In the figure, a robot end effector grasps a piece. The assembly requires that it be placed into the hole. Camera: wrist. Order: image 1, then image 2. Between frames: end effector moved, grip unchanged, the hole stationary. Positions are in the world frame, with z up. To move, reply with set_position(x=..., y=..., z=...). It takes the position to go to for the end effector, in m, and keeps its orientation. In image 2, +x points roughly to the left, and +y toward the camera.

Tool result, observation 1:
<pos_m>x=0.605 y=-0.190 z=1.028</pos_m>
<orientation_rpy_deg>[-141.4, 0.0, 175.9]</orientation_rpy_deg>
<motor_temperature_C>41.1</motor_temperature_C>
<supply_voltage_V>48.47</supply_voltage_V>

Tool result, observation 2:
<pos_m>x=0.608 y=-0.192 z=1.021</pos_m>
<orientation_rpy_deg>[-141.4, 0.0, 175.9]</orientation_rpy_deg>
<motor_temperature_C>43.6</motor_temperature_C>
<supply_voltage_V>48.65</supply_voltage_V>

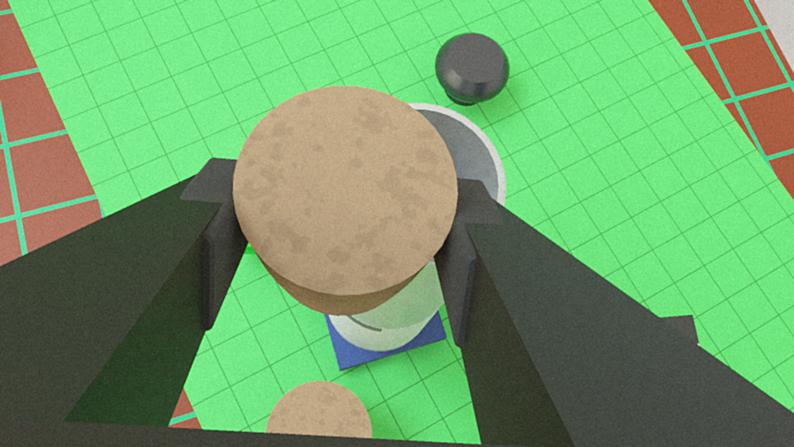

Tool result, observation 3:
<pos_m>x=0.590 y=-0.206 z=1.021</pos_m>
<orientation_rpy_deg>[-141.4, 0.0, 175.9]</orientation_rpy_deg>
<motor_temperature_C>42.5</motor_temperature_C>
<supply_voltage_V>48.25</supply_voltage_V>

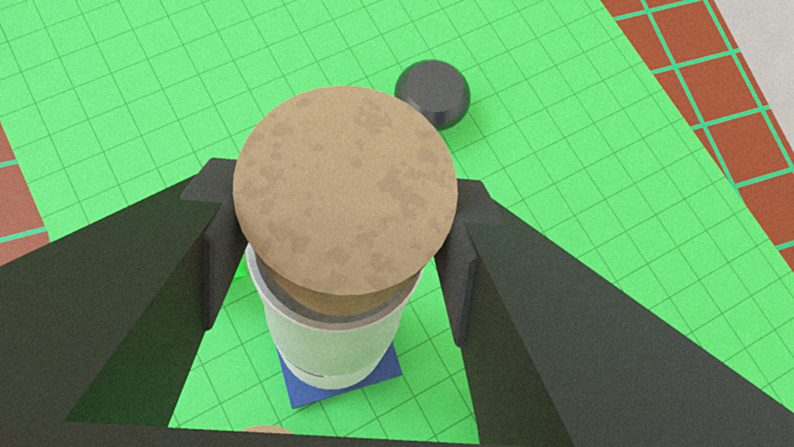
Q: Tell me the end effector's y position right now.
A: -0.206 m
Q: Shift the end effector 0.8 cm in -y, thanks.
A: set_position(x=0.590, y=-0.214, z=1.021)
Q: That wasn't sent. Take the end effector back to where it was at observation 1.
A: set_position(x=0.605, y=-0.190, z=1.028)
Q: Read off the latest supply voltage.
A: 48.25 V
